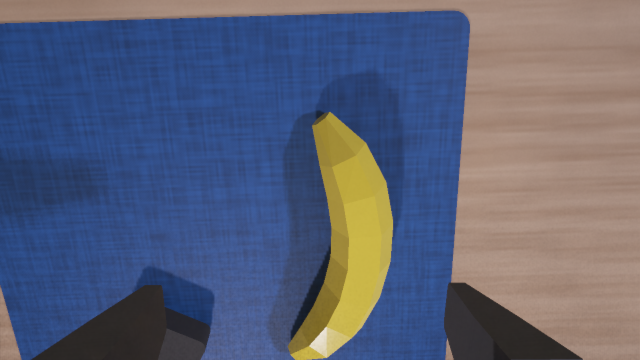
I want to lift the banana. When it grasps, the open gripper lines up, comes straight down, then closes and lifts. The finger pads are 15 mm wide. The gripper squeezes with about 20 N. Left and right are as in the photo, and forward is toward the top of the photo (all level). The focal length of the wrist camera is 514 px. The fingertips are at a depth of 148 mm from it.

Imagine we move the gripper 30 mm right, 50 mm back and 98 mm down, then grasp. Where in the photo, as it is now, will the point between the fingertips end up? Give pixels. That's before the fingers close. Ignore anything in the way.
(366, 276)

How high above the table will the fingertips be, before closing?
31 mm

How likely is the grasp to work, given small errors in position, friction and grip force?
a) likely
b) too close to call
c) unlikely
c

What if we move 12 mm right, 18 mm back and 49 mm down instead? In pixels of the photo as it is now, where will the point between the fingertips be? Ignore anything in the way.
(335, 270)

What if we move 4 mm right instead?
(320, 305)

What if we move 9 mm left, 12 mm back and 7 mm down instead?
(275, 325)
